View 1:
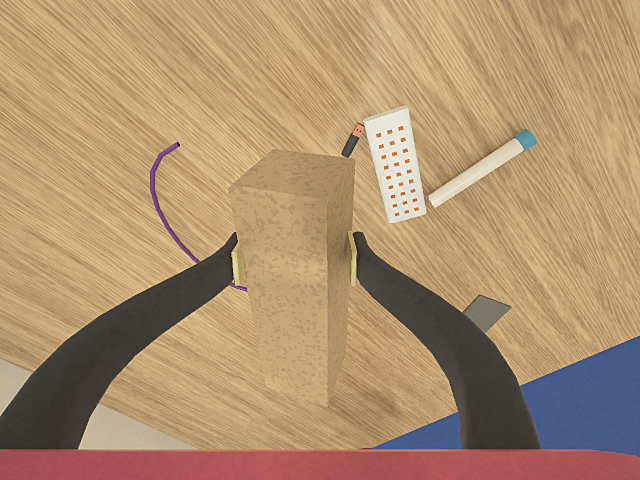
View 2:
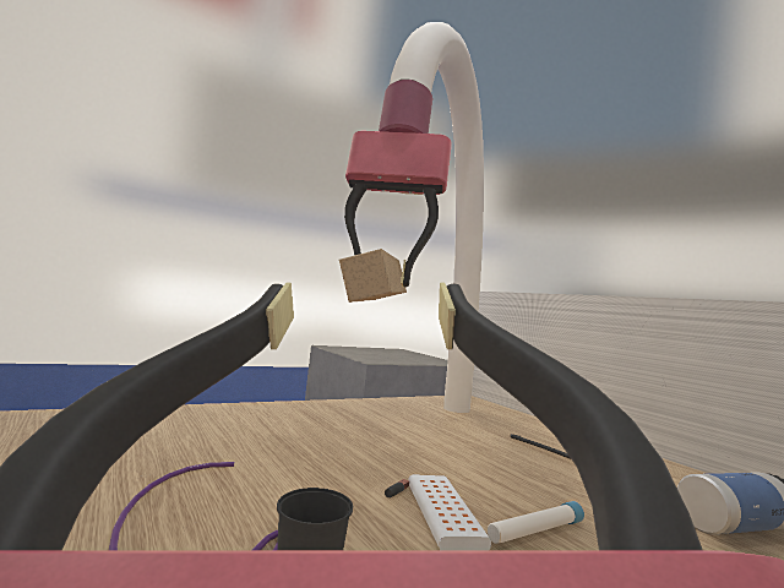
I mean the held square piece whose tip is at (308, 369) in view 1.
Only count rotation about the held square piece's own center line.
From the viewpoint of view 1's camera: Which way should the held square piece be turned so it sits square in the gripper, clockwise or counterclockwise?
counterclockwise

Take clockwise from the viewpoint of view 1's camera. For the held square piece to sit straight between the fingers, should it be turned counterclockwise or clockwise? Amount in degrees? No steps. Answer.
19.1 degrees counterclockwise

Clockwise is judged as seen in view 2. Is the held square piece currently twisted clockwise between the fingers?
no

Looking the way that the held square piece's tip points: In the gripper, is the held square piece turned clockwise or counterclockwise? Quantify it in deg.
19.1 degrees clockwise

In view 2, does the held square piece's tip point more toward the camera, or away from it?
toward
